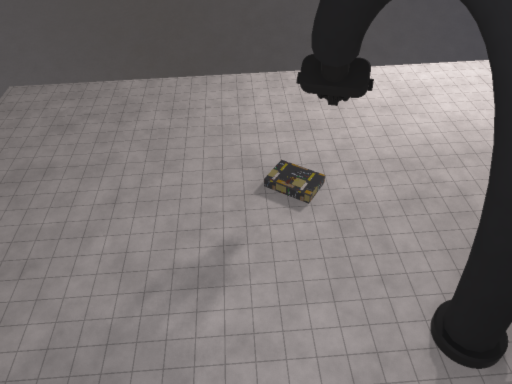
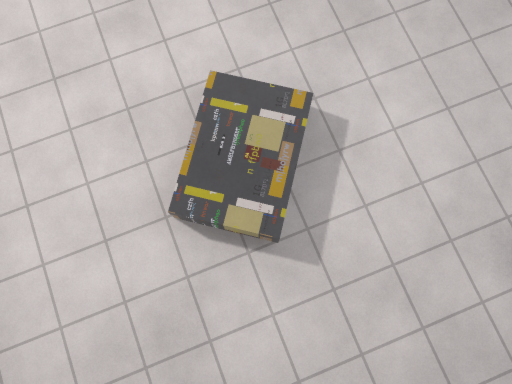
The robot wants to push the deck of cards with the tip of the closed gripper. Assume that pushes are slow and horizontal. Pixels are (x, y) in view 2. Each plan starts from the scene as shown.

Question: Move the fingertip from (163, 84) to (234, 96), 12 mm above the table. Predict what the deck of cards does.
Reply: It slides, and turns clockwise by about 30° (seen from above).

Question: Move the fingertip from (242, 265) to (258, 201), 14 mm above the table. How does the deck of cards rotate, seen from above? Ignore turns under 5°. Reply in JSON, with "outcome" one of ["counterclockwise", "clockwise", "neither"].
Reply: {"outcome": "counterclockwise"}

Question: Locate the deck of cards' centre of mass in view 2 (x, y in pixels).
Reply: (243, 155)

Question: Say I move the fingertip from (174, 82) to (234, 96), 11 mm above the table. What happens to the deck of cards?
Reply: It slides, and turns clockwise by about 30° (seen from above).

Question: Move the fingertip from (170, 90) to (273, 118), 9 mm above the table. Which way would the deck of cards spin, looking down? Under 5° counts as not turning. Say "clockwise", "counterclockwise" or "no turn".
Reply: clockwise

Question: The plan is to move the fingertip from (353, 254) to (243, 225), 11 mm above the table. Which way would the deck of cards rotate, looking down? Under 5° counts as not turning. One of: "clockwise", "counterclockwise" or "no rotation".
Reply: clockwise

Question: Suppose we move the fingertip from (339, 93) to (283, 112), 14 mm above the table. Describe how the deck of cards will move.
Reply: It slides, and turns counterclockwise by about 15° (seen from above).

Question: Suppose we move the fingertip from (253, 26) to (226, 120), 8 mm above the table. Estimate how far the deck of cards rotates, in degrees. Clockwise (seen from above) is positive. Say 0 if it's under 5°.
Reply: -8

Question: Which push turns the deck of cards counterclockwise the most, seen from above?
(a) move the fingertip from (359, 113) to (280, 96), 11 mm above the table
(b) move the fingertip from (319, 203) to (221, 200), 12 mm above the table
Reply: (a)
